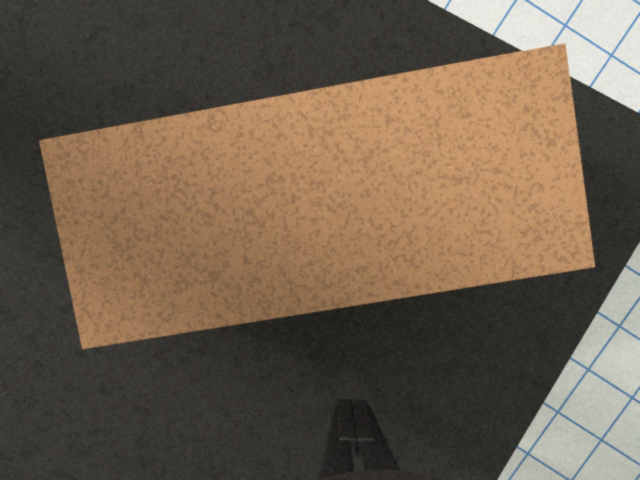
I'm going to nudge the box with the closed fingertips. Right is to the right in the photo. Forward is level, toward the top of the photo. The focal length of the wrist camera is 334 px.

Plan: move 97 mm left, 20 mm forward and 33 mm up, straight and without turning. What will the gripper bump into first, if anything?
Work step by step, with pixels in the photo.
Path of the gripper's tip: [351, 407] to [57, 397]
Height above the table: 16 mm to 49 mm
Nothing is in the way.
Answer: Nothing
